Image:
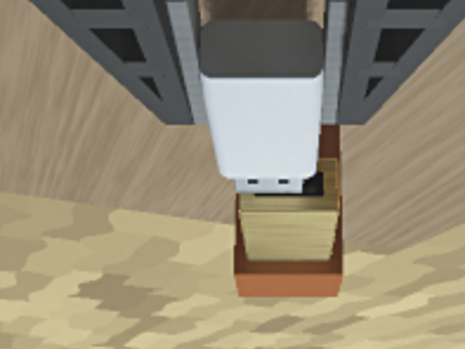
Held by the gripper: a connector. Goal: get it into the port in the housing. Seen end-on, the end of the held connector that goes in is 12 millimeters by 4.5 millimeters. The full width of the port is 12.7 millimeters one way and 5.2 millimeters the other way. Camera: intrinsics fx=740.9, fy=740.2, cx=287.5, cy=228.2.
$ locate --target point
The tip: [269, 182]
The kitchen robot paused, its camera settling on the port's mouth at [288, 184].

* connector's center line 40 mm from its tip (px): [262, 61]
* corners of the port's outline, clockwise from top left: [254, 171], [323, 171], [324, 197], [253, 197]
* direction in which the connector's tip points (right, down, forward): [0.00, 0.34, 0.94]
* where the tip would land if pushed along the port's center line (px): [269, 183]
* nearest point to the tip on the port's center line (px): [288, 183]

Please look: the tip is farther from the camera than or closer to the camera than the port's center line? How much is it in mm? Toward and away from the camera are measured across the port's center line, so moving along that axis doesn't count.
farther, 0.3 mm
